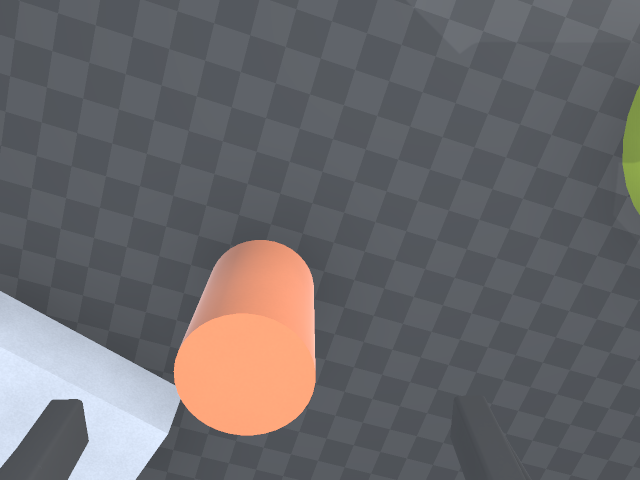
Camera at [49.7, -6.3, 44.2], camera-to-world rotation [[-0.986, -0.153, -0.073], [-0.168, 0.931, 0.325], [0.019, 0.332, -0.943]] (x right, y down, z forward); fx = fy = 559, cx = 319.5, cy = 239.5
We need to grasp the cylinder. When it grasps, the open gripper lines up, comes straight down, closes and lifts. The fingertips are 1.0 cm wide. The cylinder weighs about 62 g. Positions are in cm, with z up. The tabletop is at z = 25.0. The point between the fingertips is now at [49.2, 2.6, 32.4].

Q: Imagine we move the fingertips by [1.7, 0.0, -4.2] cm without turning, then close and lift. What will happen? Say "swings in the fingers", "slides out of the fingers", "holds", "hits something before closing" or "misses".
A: holds

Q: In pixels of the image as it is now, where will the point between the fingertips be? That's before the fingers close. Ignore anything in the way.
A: [227, 330]

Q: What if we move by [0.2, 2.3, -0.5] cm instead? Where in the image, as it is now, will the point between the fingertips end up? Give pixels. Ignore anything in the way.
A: [253, 476]

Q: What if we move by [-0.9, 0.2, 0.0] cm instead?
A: [304, 431]

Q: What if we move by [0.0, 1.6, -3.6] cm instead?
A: [270, 388]
